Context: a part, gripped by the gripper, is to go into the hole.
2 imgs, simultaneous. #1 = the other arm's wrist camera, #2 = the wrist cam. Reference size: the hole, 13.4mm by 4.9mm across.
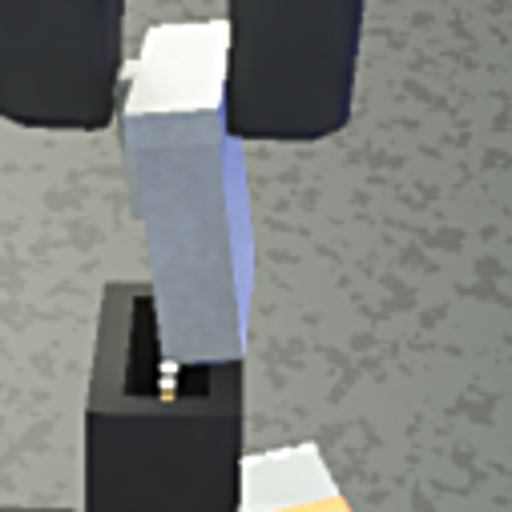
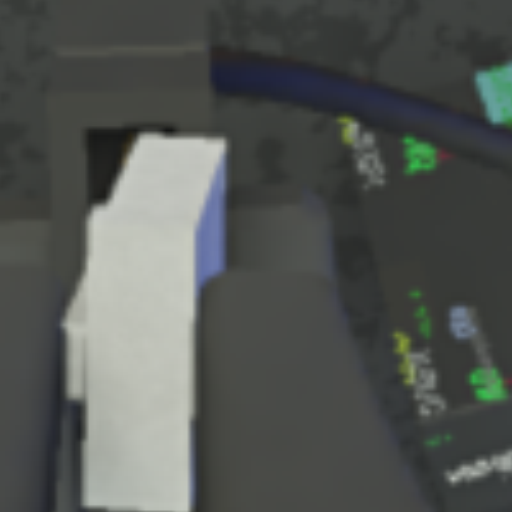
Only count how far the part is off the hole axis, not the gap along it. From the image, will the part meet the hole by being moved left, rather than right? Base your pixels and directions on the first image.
Yes
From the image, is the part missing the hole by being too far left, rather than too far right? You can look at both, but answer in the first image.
No
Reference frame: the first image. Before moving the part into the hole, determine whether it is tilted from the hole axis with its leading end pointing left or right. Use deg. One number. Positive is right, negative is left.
8
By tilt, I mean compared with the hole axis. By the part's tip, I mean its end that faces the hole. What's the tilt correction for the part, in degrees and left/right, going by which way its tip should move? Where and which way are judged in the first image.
8° left
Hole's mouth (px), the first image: (169, 344)
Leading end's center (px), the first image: (211, 313)
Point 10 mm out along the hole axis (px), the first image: (172, 189)
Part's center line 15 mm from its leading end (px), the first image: (182, 74)
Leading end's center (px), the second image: (180, 252)
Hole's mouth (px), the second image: (135, 244)
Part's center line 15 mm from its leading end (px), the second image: (140, 365)
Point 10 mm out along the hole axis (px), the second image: (132, 313)
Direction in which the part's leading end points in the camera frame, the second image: [0.11, -0.26, 0.96]
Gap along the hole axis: 2.0 mm
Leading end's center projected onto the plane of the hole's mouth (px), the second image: (180, 239)
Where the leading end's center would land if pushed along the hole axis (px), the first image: (211, 344)
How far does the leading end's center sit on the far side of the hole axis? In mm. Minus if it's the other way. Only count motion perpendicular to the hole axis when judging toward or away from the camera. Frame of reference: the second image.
-0.3
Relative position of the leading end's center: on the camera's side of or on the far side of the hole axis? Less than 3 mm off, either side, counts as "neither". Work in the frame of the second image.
neither
